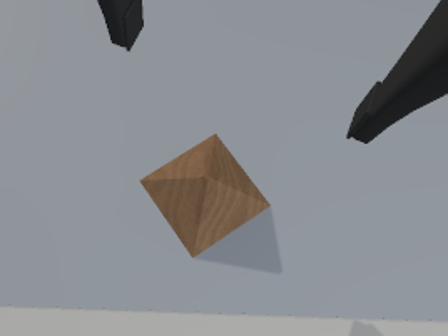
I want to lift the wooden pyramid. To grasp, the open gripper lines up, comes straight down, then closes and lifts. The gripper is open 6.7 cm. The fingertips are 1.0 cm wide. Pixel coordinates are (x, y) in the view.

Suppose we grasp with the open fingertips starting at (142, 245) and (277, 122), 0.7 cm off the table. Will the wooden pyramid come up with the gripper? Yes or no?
No
